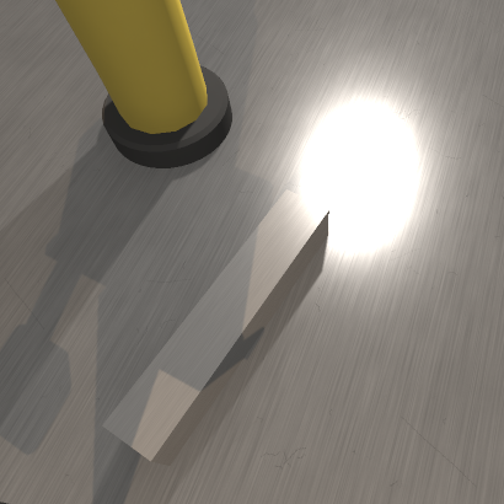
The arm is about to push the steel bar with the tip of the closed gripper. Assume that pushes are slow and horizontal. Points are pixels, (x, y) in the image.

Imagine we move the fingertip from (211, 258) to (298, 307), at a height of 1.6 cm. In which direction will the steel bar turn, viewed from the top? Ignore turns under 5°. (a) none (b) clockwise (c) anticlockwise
b

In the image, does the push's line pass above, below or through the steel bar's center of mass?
Above it

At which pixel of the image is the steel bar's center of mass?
(233, 315)

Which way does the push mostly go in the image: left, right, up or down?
right
